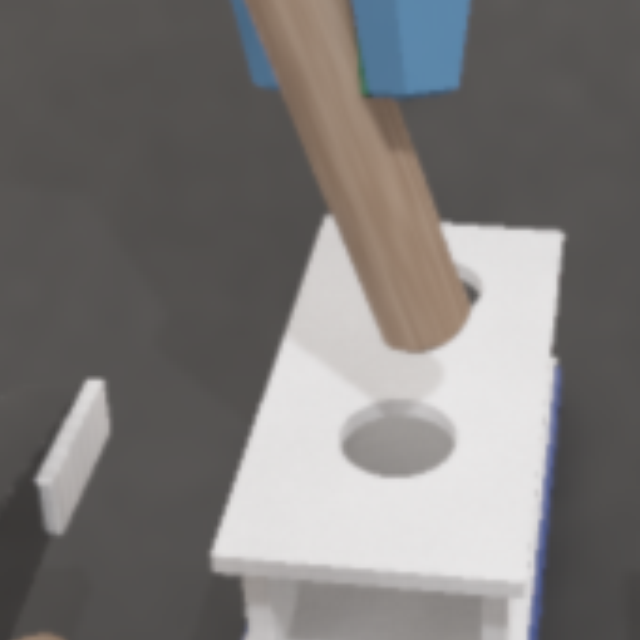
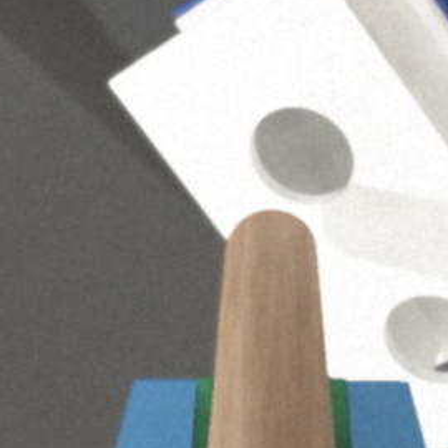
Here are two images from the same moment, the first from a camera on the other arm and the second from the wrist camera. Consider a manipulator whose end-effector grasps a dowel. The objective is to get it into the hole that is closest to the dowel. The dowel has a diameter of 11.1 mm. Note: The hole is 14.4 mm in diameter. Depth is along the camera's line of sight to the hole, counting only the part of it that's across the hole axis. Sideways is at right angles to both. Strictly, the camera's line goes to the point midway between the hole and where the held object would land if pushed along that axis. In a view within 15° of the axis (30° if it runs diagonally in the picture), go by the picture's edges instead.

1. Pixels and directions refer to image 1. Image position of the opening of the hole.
[398, 437]
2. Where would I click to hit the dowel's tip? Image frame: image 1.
[430, 334]
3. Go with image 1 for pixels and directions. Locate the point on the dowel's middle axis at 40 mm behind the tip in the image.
[308, 16]
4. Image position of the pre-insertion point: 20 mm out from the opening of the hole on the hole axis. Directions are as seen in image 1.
[394, 304]
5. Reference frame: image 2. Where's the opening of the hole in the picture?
[300, 156]
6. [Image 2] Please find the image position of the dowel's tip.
[271, 245]
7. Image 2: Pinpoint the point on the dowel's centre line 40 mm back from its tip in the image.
[271, 439]
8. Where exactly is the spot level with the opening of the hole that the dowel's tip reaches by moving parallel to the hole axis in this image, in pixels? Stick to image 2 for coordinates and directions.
[301, 195]
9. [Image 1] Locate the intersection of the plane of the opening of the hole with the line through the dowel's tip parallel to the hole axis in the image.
[431, 414]
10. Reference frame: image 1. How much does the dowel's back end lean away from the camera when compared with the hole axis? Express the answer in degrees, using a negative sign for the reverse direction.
8.1
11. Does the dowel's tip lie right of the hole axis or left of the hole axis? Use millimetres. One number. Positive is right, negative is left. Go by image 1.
4
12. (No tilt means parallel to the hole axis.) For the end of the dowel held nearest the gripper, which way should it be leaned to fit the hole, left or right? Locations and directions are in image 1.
right
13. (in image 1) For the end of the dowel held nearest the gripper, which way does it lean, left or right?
left
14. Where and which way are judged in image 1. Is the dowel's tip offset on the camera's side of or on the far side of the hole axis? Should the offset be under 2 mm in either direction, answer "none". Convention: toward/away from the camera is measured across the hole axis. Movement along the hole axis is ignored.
far side
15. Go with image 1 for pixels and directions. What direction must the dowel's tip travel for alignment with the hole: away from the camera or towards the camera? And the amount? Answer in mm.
towards, 4 mm
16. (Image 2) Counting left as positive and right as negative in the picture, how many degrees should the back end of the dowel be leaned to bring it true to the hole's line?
12.5°
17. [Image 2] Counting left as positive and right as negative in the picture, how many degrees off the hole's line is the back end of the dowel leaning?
-12.5°
